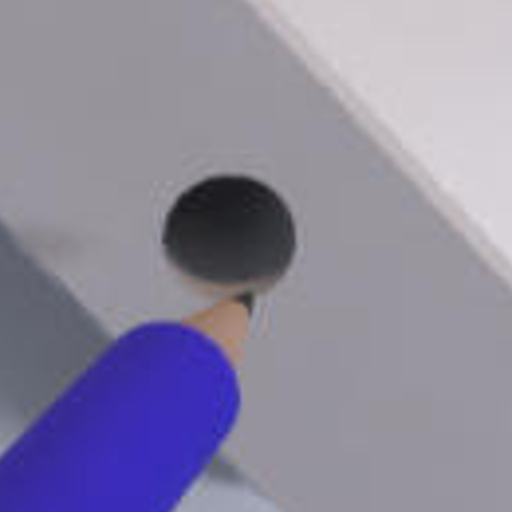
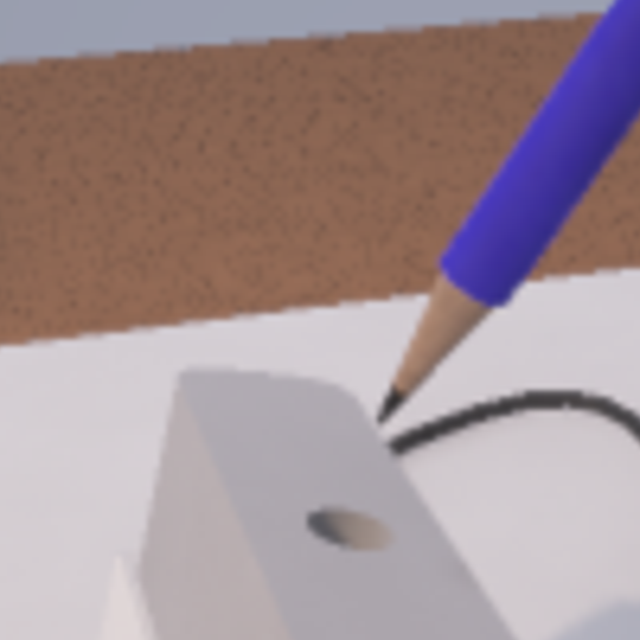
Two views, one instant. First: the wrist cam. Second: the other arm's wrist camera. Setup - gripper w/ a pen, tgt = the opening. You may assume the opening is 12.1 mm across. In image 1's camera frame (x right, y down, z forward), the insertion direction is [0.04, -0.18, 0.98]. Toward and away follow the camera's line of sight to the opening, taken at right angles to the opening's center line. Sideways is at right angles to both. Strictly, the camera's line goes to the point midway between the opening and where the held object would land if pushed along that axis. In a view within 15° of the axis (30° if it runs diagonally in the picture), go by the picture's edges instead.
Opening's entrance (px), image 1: (229, 239)
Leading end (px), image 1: (248, 297)
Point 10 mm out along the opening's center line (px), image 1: (242, 270)
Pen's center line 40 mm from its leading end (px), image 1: (100, 471)
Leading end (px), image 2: (378, 422)
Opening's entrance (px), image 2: (351, 529)
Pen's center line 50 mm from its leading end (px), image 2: (586, 117)
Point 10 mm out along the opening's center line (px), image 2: (367, 460)
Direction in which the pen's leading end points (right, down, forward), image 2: [-0.52, 0.79, 0.33]
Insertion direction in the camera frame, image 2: [-0.22, 0.95, 0.22]
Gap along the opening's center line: 15.3 mm
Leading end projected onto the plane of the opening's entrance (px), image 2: (354, 527)
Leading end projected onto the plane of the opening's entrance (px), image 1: (228, 247)
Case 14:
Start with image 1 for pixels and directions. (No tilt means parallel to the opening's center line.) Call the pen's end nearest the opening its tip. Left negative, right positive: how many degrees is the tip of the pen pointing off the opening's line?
19°
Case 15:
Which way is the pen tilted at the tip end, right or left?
Right
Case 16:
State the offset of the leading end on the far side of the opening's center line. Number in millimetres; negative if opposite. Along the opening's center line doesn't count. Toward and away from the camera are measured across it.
0.7
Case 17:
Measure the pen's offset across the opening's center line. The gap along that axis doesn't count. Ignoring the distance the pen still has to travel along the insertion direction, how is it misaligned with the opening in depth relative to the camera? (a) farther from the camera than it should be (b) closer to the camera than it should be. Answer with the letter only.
a
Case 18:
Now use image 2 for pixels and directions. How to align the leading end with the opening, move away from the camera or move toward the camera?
Toward
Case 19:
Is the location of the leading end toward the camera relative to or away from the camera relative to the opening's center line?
Away
